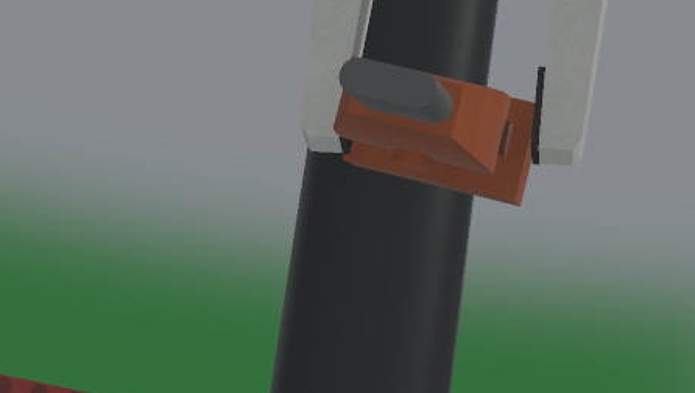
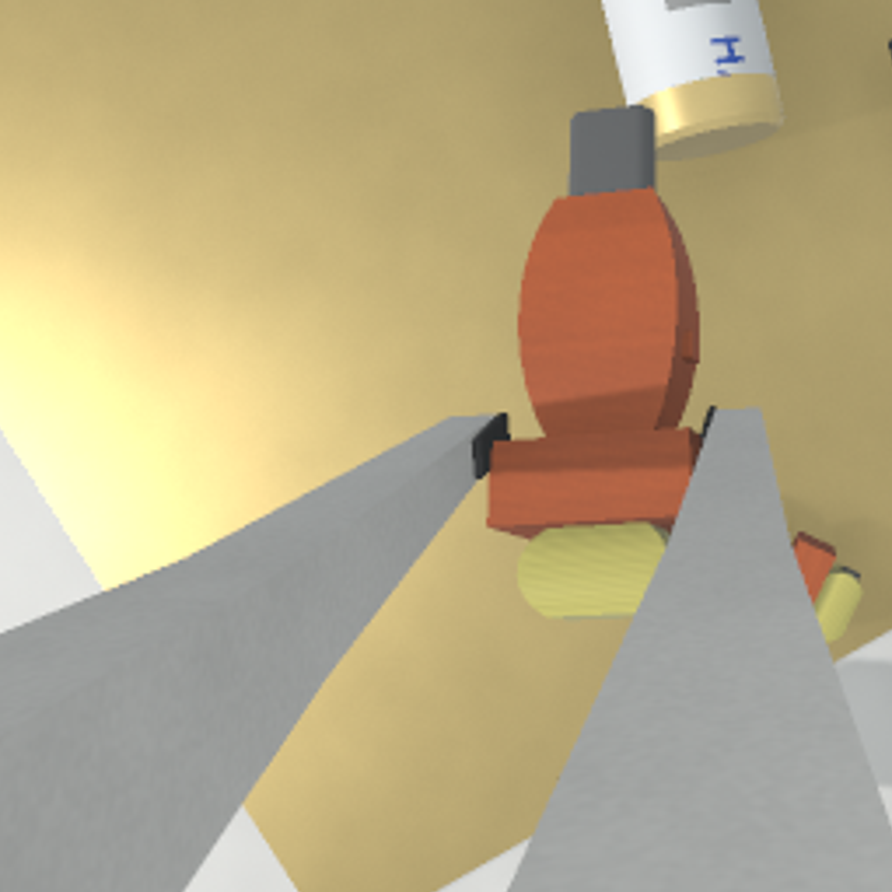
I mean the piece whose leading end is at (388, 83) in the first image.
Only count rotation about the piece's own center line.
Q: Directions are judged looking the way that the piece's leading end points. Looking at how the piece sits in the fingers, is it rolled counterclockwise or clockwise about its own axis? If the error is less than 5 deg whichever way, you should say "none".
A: Counterclockwise
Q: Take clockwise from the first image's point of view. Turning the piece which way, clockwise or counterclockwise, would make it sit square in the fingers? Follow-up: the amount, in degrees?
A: 10 deg counterclockwise
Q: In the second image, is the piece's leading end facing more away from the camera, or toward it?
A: Away
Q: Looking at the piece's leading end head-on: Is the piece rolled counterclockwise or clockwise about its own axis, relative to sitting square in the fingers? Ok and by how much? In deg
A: 10 deg clockwise
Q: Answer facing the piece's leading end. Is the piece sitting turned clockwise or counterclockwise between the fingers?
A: Clockwise
